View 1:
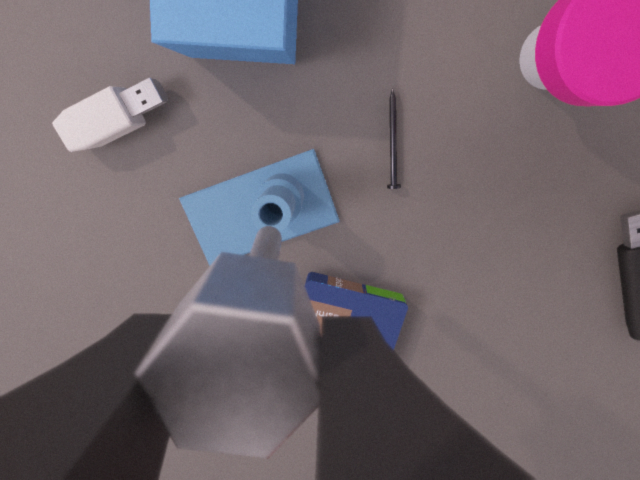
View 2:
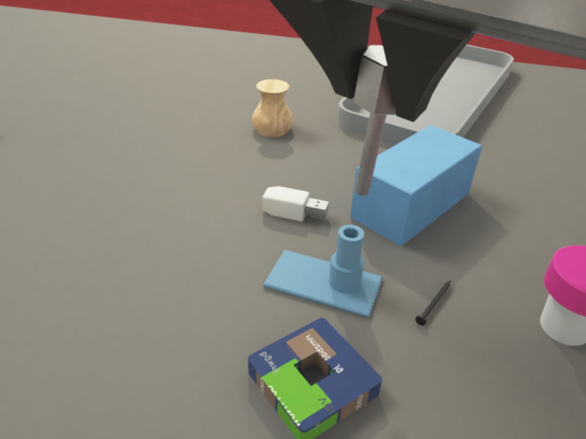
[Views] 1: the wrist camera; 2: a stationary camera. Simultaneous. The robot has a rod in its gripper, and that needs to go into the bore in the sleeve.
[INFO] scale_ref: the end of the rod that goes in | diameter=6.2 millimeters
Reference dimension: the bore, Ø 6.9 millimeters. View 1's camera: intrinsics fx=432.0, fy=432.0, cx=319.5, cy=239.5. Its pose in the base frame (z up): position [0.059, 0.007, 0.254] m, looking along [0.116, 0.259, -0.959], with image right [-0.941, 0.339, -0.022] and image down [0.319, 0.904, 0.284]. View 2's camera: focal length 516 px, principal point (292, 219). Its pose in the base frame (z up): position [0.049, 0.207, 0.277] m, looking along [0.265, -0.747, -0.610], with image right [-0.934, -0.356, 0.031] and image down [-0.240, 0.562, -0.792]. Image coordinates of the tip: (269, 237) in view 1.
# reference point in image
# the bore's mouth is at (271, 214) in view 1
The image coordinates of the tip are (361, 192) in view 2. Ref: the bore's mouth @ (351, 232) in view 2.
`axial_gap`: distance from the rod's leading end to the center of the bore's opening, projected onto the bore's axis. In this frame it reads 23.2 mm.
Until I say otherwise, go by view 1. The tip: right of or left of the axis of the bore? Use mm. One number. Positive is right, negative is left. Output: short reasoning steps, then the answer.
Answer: Tip at (269, 237), bore at (271, 214)
Gap along the axis ≈ 23.2 mm
Pushed straight in, it lands at (279, 215)
Its miss has a component of 8.8 px right
Scale that way ≈ 3.42 px/mm
Offset = 8.8 / 3.42 = 2.6 mm
Answer: 2.6
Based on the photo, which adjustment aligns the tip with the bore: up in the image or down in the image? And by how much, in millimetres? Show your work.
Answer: Tip at (269, 237), bore at (271, 214)
Gap along the axis ≈ 23.2 mm
Pushed straight in, it lands at (279, 215)
Its miss has a component of 0.8 px down in the image
Scale that way ≈ 3.34 px/mm
Offset = 0.8 / 3.34 = 0.2 mm
Answer: Up, 0.2 mm
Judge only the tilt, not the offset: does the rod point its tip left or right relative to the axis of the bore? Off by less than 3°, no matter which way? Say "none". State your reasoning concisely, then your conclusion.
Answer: Tip at (269, 237)
50 mm back along its center line: (243, 342)
If it were straight, that would be at (216, 344)
The difference has a component of 26.4 px right
At about 7.68 px/mm, that's 26.4 / 7.68 = 3.4 mm
Its back end leans asin(3.4 / 50) = 4° that way, so its tip points left
Answer: Left
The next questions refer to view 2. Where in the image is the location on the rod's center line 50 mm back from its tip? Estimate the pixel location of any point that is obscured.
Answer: (385, 81)
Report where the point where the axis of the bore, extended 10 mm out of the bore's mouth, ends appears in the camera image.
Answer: (353, 215)
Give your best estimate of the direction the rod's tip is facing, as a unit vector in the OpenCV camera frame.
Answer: [-0.09, 0.76, 0.64]
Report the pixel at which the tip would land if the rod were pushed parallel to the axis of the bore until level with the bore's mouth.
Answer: (355, 235)
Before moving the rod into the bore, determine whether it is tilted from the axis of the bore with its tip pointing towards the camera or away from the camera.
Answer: Away
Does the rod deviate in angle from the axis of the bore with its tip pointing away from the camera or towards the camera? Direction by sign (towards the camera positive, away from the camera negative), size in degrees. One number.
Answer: -2
